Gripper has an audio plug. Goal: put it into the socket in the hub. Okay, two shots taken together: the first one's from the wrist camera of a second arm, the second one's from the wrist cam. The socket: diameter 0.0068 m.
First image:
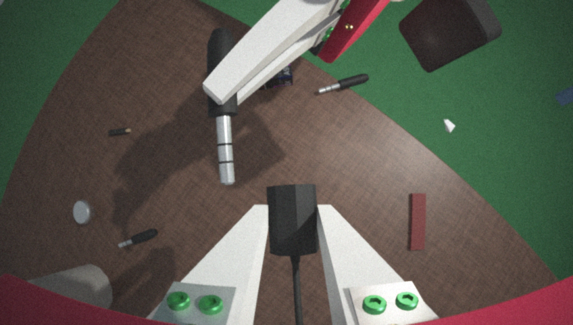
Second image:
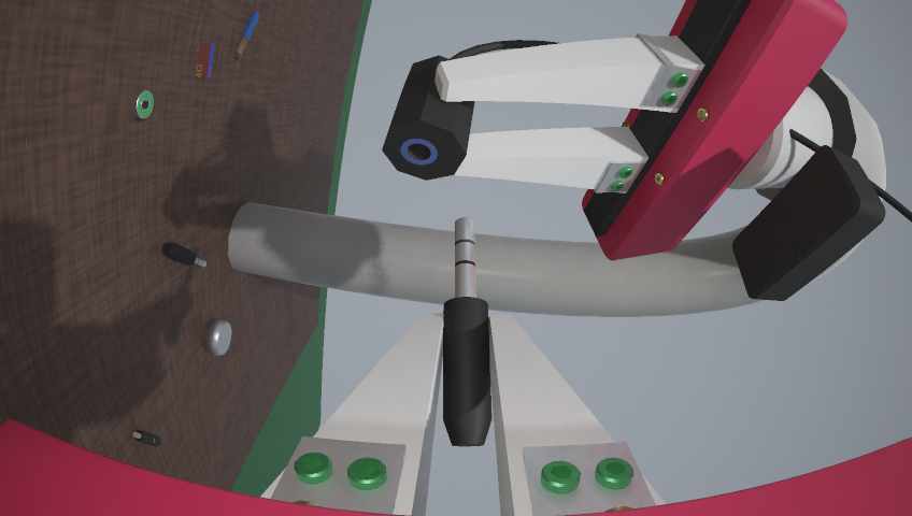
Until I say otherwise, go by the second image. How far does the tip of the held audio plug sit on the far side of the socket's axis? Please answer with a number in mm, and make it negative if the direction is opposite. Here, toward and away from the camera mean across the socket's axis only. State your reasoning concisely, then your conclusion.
The second image: tip at (464, 220), socket at (418, 152)
The first image: tip at (227, 184), socket at (291, 186)
Let g be the gap along the axis, d the offset away from the second image's camera, and s the offset to the right in the second image
s ≈ 17.2 mm
In the second image it looks 18.2 mm out along the axis: 0.73 g + 0.68 d - 0.07 s = 18.2
In the first image it looks -27.3 mm across the axis (right is positive): -1.0 d - 0.01 s = -27.3
Solving: g = 1.3 mm, d = 27.1 mm
=> 27.1
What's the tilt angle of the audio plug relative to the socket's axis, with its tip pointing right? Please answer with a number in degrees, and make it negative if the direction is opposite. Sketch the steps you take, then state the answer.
Tip at (464, 220)
50 mm back along its center line: (466, 371)
If it were straight, that would be at (444, 368)
The difference has a component of 23.3 px right
At about 3.58 px/mm, that's 23.3 / 3.58 = 6.5 mm
Its rear end leans asin(6.5 / 50) = 7° that way, so its tip points left
=> -7
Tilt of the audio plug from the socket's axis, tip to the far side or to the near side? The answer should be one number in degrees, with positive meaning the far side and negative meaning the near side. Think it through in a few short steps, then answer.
Tip at (464, 220)
50 mm back along its center line: (466, 371)
If it were straight, that would be at (444, 368)
The difference has a component of 1.0 px to the far side
At about 1.02 px/mm, that's 1.0 / 1.02 = 1.0 mm
Its rear end leans asin(1.0 / 50) = 1° that way, so its tip points to the near side
=> -1
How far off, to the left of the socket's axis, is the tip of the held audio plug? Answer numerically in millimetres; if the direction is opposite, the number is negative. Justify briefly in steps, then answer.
Tip at (464, 220), socket at (418, 152)
Gap along the axis ≈ 1.2 mm
Pushed straight in, it lands at (464, 217)
Its miss has a component of 56.8 px right
Scale that way ≈ 3.3 px/mm
Offset = 56.8 / 3.3 = 17.2 mm
=> -17.2
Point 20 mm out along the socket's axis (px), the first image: (289, 145)
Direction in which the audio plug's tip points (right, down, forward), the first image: [0.08, 1.00, 0.03]
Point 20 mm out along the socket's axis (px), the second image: (405, 208)
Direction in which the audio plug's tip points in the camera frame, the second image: [-0.01, -0.90, 0.44]
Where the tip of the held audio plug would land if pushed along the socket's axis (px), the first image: (227, 187)
